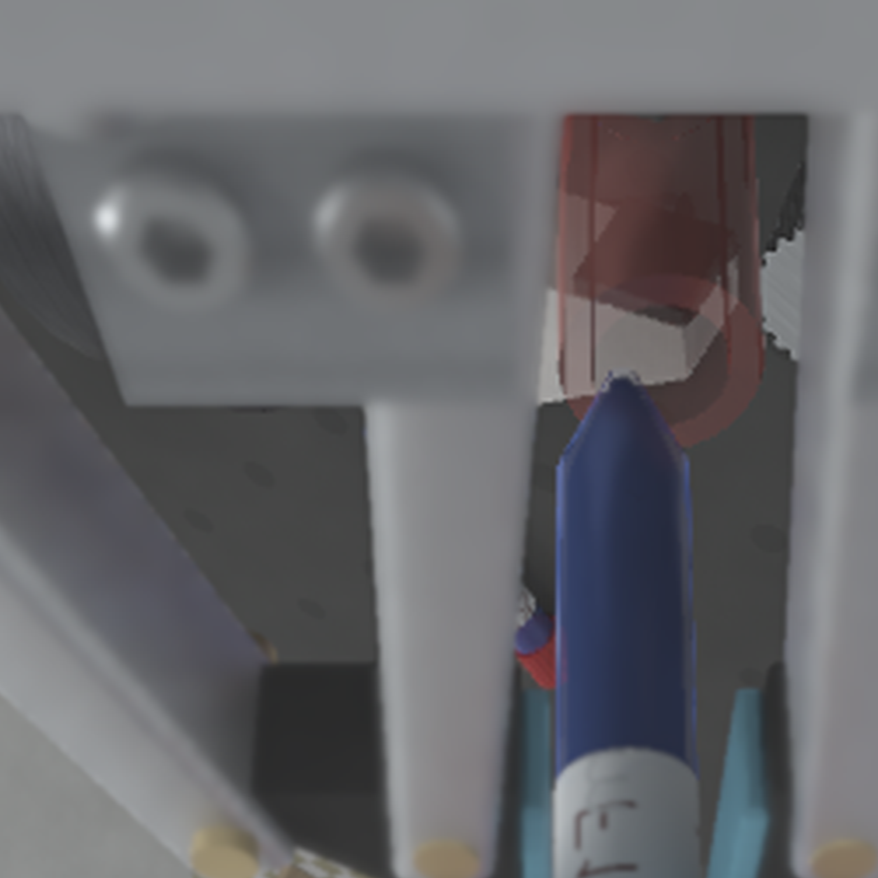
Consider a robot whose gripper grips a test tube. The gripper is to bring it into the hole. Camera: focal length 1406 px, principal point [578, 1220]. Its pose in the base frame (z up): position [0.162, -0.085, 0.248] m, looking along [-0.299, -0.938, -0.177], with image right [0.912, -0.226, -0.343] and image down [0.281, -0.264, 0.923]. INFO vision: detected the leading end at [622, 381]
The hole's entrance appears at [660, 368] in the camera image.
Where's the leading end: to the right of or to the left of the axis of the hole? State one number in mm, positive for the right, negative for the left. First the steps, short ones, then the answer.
Leading end at [622, 381], hole at [660, 368]
Gap along the axis ≈ 0.1 mm
Pushed straight in, it lands at [622, 379]
Its miss has a component of 38.7 px to the left
Scale that way ≈ 9.79 px/mm
Offset = 38.7 / 9.79 = 4.0 mm
Answer: -4.0
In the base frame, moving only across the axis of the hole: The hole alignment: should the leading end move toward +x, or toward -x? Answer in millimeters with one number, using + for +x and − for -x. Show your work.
Move to the right ≈ 4.0 mm, along [0.92, -0.17, -0.35]
Move further from the camera ≈ -1.2 mm, along [-0.16, -0.99, 0.06]
x: 4.0 × 0.92 + -1.2 × -0.16 = 3.9 mm
Answer: 3.9
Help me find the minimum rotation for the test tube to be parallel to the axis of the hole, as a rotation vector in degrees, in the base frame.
[0, 0, 0]
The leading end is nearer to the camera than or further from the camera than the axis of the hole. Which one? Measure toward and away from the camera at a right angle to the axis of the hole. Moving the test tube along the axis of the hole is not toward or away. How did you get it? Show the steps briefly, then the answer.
Leading end at [622, 381], hole at [660, 368]
Gap along the axis ≈ 0.1 mm
Pushed straight in, it lands at [622, 379]
Its miss has a component of 9.6 px further from the camera
Scale that way ≈ 8.3 px/mm
Offset = 9.6 / 8.3 = 1.2 mm
Answer: further
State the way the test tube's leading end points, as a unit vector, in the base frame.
[-0.35, 0.00, -0.94]
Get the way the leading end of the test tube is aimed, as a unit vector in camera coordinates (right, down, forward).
[0.00, -0.96, 0.27]
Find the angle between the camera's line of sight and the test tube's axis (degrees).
43°
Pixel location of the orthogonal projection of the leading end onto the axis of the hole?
[660, 369]
